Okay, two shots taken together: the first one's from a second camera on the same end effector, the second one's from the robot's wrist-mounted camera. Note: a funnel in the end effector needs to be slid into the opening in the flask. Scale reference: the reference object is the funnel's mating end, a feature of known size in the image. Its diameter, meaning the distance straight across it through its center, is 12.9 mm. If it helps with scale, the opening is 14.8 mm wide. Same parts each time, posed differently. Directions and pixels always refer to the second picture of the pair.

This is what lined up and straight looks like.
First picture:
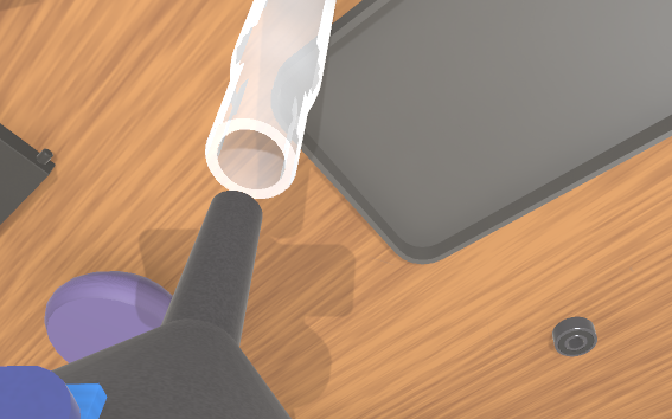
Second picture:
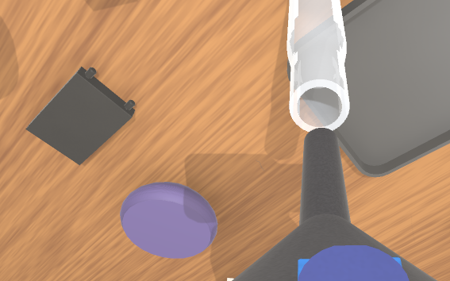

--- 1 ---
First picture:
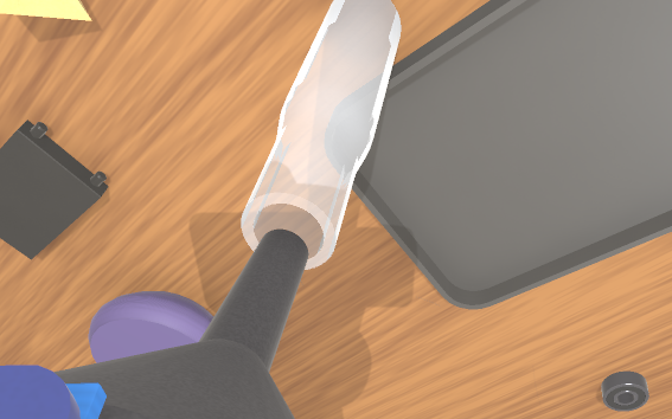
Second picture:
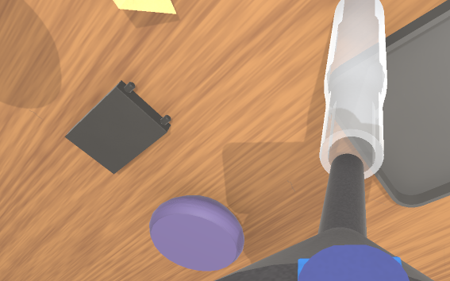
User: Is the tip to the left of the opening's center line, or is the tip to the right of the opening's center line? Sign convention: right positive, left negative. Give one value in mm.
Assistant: -1.1

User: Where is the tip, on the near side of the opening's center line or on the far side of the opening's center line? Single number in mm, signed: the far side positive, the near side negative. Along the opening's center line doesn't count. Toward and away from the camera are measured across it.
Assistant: 3.3

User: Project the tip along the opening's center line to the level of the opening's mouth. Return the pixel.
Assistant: x=347, y=164

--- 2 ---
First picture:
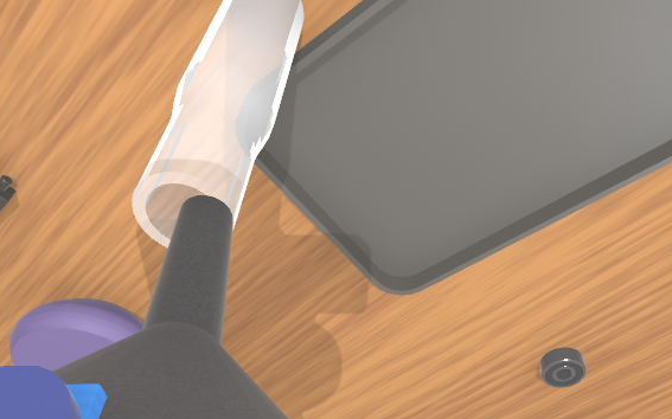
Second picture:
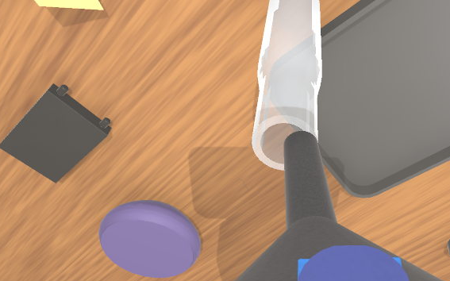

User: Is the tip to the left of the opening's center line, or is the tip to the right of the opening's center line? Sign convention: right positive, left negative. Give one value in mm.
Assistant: 4.8

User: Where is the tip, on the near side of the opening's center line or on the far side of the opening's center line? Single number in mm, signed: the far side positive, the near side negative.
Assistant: -0.4

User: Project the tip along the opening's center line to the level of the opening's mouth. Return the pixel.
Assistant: x=300, y=144

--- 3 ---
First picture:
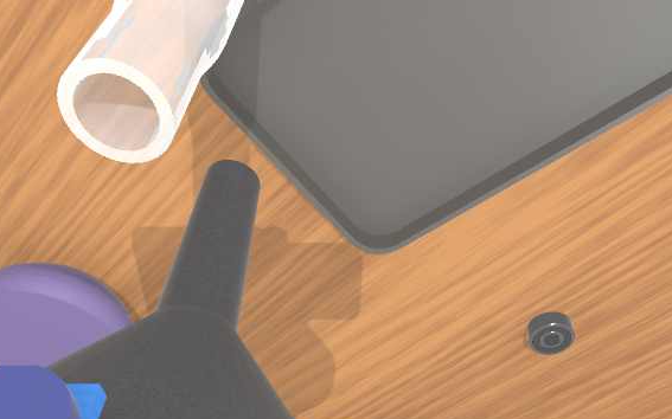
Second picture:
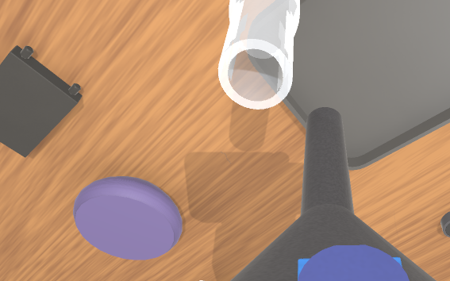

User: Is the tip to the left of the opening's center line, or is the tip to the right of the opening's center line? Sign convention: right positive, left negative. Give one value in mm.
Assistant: 19.5

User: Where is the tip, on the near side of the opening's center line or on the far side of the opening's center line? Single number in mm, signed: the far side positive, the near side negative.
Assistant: 11.6

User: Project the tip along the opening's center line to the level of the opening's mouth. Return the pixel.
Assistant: x=324, y=117
